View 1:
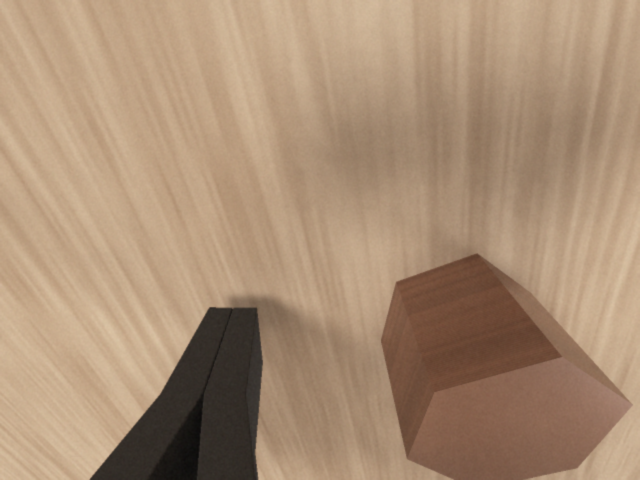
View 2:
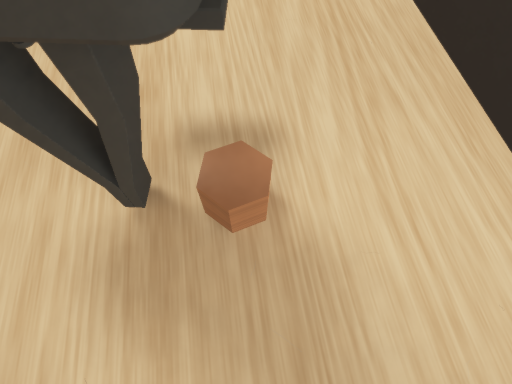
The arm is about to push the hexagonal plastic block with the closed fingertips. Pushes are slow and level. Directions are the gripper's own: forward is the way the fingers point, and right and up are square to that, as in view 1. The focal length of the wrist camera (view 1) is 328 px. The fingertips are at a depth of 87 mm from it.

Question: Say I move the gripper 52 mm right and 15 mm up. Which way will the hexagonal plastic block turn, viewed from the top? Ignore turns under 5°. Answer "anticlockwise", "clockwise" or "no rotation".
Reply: clockwise

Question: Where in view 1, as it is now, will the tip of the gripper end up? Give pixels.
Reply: [442, 294]

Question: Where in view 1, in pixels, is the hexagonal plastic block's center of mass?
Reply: [476, 365]
